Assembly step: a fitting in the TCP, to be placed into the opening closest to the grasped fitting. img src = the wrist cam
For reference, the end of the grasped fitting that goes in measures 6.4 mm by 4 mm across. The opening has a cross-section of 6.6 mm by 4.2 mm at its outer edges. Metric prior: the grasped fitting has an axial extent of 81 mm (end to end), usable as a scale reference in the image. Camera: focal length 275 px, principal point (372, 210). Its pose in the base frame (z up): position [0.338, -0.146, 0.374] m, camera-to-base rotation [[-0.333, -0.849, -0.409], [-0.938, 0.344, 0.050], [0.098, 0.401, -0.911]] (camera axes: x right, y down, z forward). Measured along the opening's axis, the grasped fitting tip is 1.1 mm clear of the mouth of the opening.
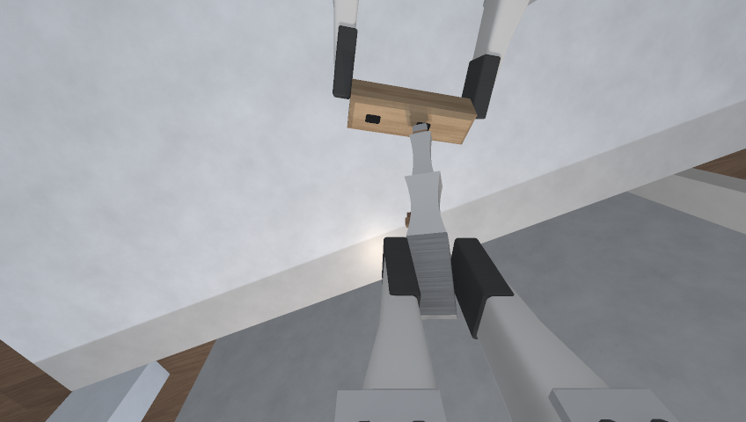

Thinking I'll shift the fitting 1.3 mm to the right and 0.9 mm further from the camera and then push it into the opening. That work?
No. Tilt the fitting's rear end 5.0 deg to the right and 10.0 deg nearer to the camera, pivoting on its tip. Twist it 27.1 deg clockwise, as seen from its rear end. Then make that move, and push it straight in.
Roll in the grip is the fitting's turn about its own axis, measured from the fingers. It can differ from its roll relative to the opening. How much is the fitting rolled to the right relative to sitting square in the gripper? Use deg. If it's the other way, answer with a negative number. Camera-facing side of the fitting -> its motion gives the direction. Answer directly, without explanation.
-19.1
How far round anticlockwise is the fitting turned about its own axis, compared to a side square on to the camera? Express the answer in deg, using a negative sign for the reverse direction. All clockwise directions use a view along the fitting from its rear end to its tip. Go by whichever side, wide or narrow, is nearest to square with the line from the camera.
5.7
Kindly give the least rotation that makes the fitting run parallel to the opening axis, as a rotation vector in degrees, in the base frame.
[5, 10, 0]
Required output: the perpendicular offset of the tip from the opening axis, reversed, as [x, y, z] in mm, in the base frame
[-0.9, -1.3, -0.1]
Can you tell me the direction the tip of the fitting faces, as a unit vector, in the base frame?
[0.55, -0.30, -0.78]
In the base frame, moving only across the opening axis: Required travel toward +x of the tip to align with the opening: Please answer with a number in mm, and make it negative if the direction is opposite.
-0.9
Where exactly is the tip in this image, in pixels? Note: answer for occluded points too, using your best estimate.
(419, 127)
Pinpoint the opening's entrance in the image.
(422, 126)
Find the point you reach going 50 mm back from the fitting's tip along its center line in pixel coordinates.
(427, 227)
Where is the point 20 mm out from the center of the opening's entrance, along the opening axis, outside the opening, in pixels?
(428, 155)
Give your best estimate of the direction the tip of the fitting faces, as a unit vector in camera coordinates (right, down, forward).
[0.03, -0.88, 0.47]
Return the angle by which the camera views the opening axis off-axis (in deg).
35.5 deg
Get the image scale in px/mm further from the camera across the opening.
1.8
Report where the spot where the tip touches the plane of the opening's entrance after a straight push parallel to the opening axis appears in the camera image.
(419, 125)
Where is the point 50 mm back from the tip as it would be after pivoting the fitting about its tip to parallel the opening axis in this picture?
(436, 213)
